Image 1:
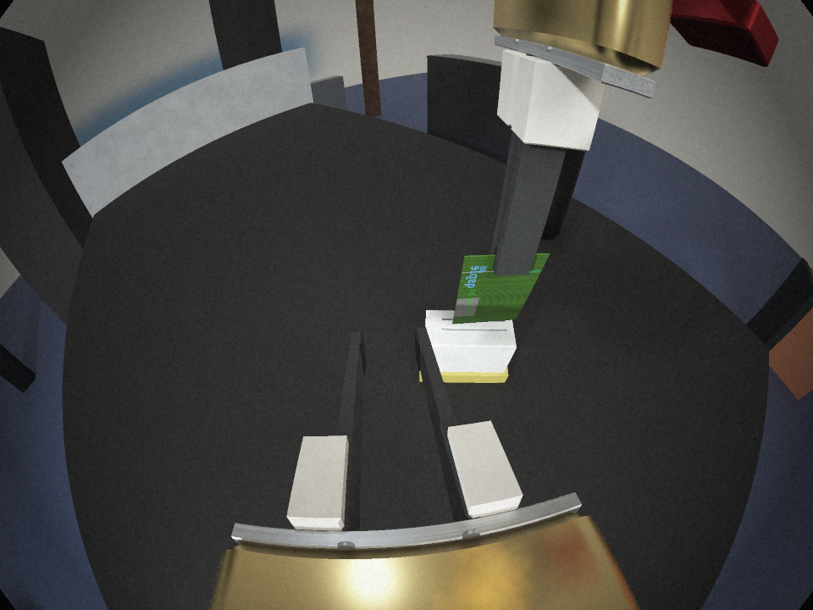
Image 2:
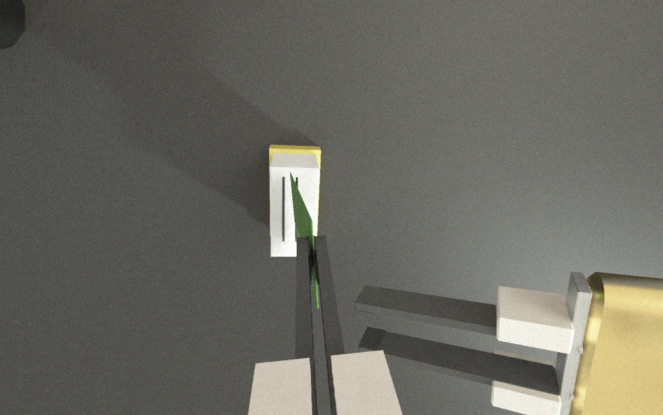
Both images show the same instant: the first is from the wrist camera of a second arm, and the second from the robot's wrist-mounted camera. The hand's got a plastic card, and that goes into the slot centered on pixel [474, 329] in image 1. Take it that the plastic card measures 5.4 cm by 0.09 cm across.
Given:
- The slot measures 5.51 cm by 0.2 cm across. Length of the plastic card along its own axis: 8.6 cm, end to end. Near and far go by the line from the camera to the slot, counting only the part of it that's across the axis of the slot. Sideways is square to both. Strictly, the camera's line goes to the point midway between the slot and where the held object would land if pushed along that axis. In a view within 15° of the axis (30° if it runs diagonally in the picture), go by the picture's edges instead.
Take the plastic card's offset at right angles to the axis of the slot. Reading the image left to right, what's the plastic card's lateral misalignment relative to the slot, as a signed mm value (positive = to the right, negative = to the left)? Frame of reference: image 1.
+6.1 mm
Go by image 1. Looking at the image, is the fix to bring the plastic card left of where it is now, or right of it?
The fix is to bring it left.
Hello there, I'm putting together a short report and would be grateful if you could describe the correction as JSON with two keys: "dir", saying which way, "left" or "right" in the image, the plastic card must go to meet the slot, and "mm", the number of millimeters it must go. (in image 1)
{"dir": "left", "mm": 6.1}
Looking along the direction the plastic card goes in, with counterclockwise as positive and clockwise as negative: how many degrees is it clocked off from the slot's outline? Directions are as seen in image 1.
6°
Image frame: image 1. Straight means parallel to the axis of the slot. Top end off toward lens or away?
toward
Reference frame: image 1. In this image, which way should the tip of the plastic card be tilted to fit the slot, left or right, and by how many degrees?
Right, 2 degrees
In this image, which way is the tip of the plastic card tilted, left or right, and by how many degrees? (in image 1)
Left, 2 degrees
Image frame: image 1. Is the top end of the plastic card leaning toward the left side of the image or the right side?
Right side
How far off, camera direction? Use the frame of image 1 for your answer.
4.1 mm too far from the camera.
